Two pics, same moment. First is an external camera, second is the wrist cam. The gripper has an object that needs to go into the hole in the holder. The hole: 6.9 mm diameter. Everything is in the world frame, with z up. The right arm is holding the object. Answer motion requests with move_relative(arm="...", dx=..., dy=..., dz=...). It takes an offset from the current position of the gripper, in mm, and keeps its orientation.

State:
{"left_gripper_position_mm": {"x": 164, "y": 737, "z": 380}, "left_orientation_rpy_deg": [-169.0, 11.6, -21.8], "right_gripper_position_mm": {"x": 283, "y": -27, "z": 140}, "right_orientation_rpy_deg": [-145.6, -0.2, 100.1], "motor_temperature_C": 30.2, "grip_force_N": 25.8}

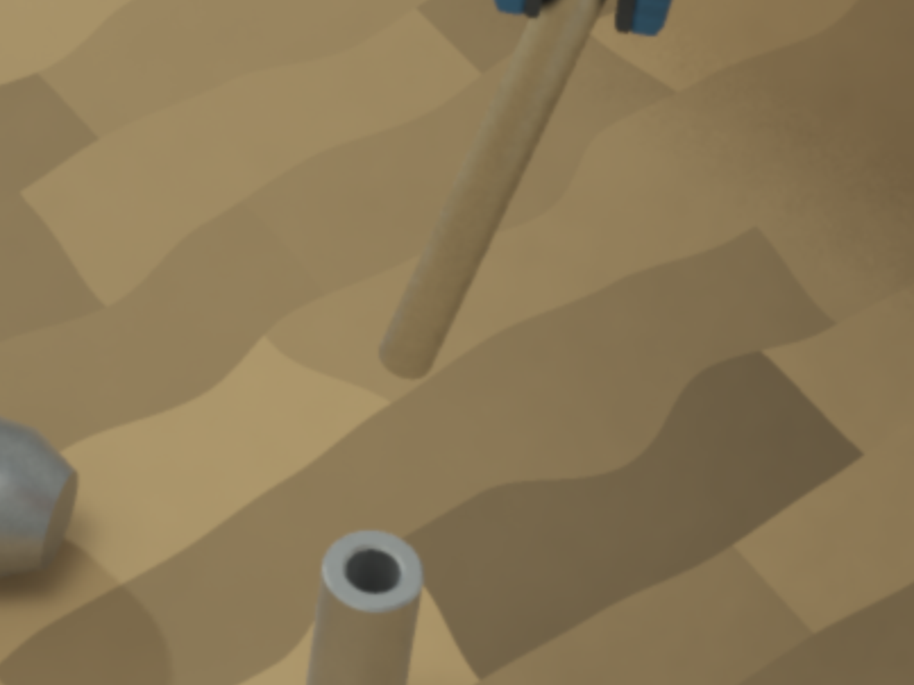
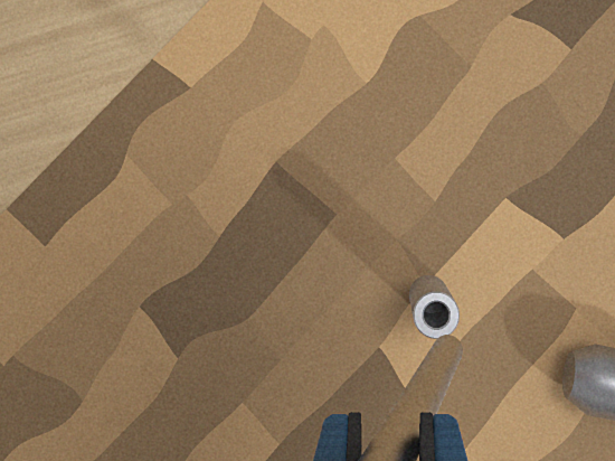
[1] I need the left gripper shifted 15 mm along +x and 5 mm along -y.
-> move_relative(arm="left", dx=15, dy=-5, dz=0)

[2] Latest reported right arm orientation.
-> [-145.6, -0.2, 100.1]
